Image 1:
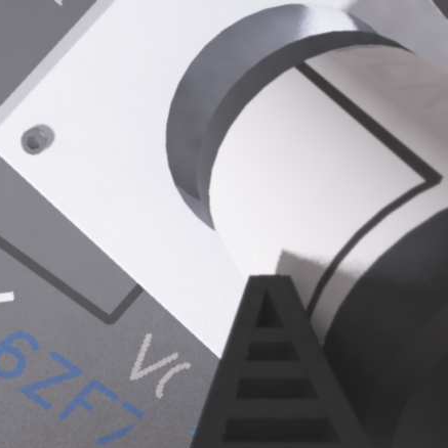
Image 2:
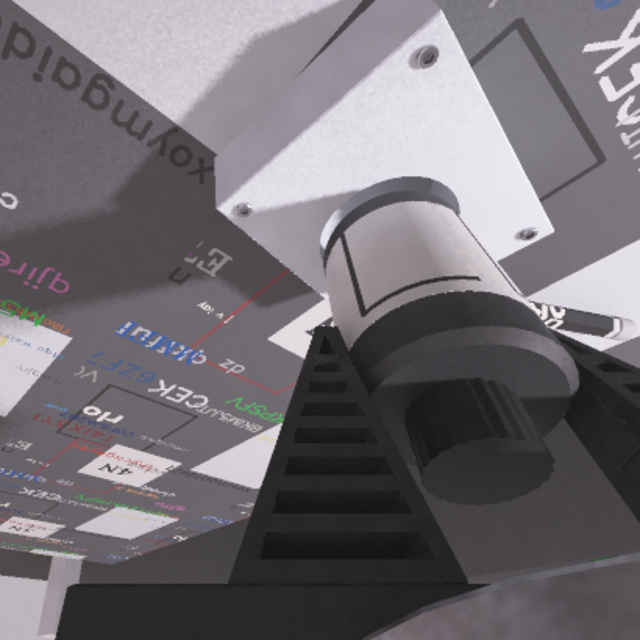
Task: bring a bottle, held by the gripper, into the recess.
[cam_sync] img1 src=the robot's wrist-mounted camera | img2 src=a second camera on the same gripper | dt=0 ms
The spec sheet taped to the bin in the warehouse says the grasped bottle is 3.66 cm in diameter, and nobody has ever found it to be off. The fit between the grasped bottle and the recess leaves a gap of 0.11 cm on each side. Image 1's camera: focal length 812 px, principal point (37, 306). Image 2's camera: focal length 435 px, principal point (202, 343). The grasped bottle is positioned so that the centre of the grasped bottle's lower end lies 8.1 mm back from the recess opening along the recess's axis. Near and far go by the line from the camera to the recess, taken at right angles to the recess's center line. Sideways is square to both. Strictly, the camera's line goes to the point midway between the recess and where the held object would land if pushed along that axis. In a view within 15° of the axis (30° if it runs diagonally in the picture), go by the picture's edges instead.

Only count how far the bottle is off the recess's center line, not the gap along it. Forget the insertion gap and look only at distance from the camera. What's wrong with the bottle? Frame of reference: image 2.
Too close to the camera.

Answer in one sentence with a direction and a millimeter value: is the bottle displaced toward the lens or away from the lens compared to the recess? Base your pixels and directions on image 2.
It is displaced 1.7 mm toward the lens.

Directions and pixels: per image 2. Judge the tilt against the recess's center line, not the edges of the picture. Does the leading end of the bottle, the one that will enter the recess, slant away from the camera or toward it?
away
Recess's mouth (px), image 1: (286, 132)
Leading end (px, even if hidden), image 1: (311, 149)
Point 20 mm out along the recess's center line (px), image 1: (327, 160)
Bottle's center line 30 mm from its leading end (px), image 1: (409, 250)
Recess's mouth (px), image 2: (387, 236)
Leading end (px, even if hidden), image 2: (390, 252)
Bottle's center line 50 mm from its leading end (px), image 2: (444, 378)
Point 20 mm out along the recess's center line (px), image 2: (406, 285)
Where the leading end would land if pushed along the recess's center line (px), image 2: (382, 233)
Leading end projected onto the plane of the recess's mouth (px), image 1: (295, 138)

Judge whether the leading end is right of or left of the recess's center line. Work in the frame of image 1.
Right

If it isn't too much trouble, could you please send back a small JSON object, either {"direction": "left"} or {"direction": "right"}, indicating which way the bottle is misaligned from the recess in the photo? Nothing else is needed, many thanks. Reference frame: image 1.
{"direction": "right"}
